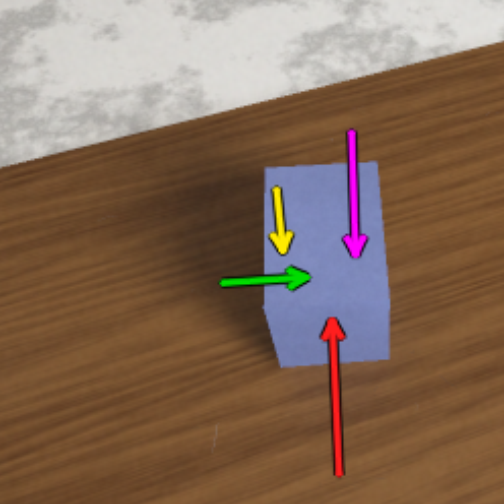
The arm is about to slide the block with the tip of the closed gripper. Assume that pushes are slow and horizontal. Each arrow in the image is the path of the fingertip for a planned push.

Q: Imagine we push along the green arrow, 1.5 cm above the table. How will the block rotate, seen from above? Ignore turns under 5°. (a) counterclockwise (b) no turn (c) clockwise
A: b
